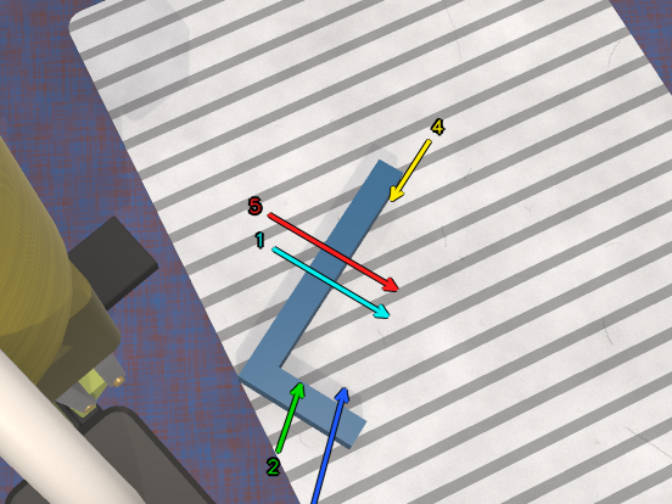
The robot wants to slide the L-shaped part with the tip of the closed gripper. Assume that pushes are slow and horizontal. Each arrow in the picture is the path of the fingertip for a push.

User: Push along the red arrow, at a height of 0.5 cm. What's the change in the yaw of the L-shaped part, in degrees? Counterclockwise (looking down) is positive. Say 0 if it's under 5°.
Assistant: -38
